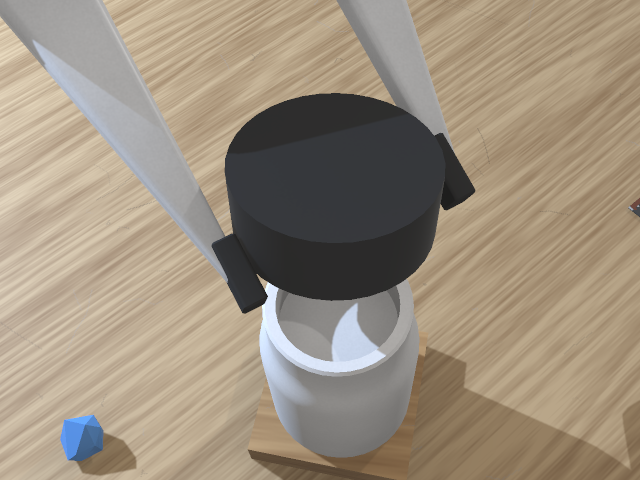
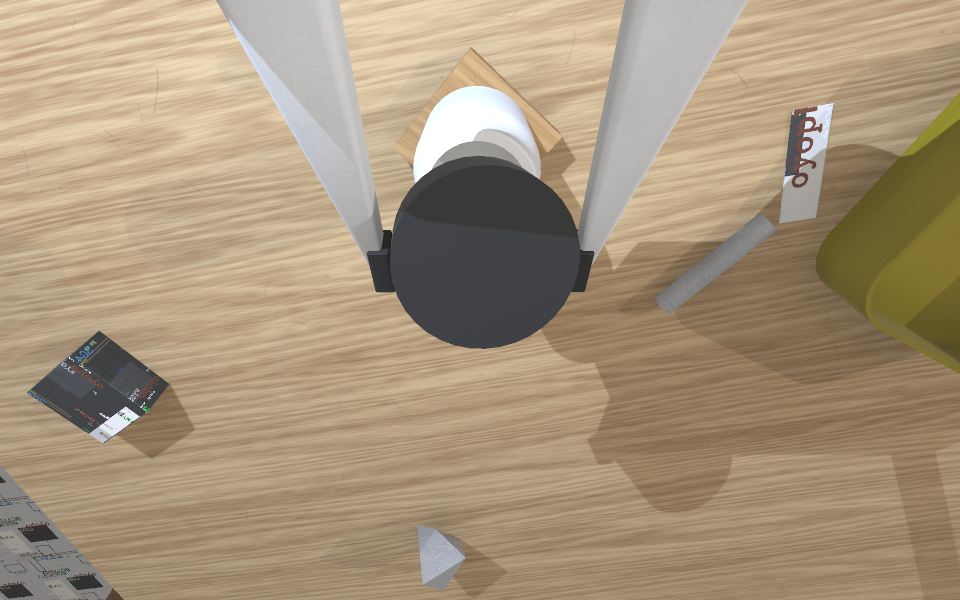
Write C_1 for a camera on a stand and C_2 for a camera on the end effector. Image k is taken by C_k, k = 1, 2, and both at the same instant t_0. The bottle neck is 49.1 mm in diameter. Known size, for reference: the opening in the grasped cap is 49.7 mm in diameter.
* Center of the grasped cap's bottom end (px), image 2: [477, 242]
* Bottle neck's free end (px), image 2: [477, 192]
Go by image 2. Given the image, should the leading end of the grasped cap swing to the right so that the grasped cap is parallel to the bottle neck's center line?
Yes
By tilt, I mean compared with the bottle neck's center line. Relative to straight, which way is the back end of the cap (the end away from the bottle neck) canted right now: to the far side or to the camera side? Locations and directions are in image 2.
Camera side
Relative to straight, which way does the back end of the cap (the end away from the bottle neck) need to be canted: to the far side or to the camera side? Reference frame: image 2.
Far side
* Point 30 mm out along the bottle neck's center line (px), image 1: [335, 256]
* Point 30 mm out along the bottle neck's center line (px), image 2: [477, 220]
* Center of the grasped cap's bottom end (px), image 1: [334, 220]
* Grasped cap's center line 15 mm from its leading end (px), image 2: [483, 256]
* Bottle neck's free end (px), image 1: [337, 303]
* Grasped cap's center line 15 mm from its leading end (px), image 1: [334, 179]
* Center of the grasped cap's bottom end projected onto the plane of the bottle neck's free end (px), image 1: [337, 302]
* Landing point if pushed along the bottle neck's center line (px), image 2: [477, 192]
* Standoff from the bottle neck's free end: 49.5 mm
